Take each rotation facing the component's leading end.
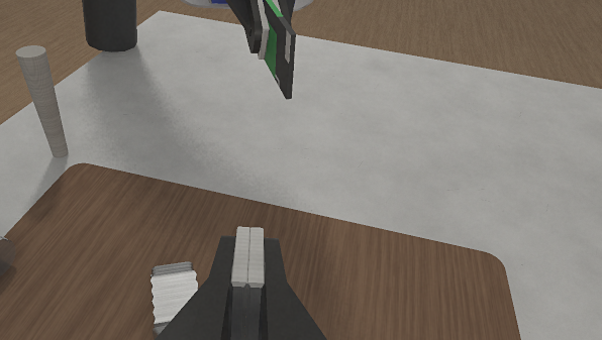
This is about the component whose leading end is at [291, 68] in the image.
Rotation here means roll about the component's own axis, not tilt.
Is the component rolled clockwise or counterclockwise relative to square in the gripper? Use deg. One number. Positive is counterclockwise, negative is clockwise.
6
